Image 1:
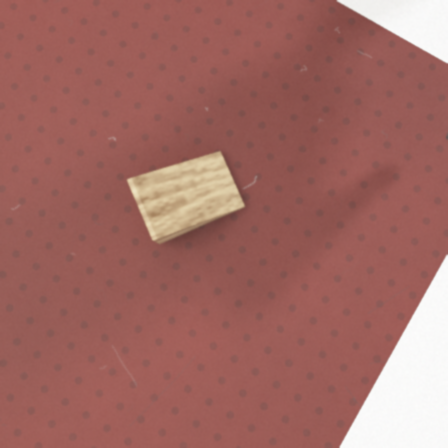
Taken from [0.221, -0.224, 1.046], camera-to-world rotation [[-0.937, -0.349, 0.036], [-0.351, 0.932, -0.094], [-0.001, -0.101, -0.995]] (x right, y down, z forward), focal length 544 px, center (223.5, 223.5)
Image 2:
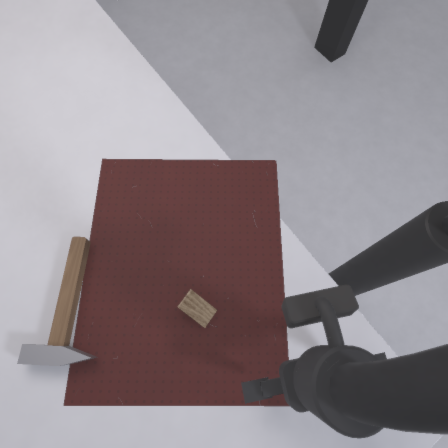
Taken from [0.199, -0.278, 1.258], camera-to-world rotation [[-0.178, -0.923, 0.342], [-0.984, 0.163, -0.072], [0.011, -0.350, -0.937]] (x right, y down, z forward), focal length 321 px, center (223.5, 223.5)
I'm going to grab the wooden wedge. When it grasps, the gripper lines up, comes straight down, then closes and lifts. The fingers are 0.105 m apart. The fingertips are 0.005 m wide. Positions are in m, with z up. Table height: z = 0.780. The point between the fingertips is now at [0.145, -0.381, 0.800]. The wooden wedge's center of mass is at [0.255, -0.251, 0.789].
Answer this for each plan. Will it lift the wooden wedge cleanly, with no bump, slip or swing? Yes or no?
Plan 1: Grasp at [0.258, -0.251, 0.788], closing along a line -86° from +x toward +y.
Yes
